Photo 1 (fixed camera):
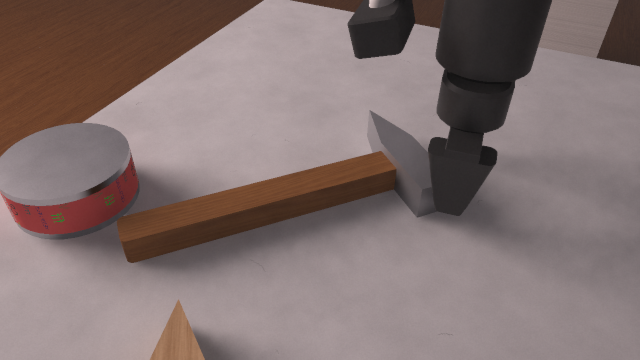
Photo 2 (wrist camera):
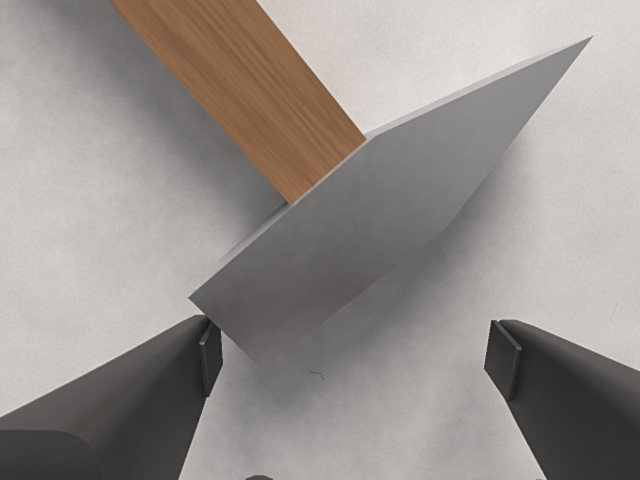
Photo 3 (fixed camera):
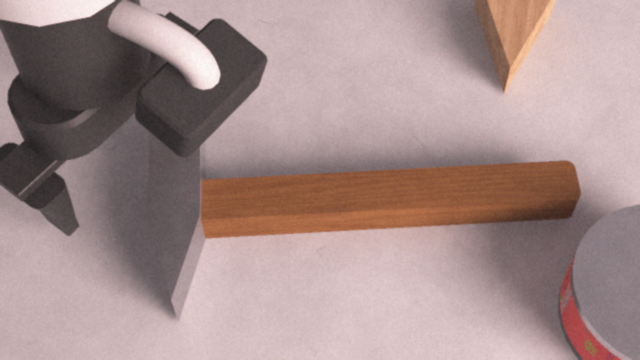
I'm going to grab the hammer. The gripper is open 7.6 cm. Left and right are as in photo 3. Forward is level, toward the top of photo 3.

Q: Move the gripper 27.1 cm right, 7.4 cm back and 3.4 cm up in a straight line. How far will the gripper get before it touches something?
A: About 4.0 cm
